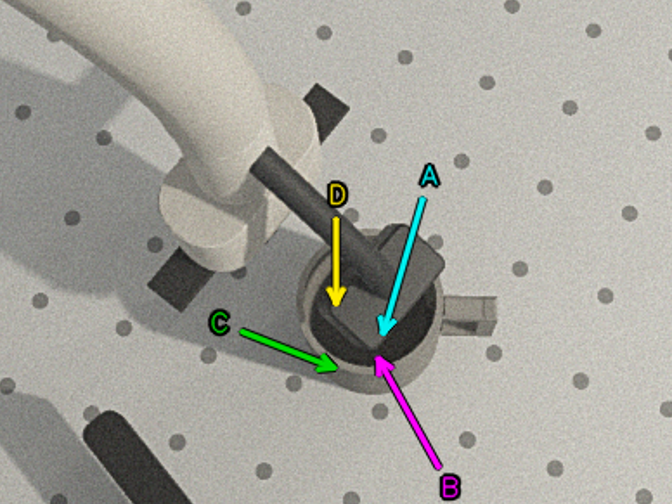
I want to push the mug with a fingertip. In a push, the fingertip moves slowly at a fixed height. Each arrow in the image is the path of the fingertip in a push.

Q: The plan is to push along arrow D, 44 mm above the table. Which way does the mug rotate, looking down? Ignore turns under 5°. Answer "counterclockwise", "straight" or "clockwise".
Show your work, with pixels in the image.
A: The push goes from [336, 219] to [336, 303].
In the image, it goes mostly down.
The center of mass is at [383, 317].
The push's line passes left of the center of mass.
Pushing down, left of the center of mass, turns it counterclockwise.
Answer: counterclockwise
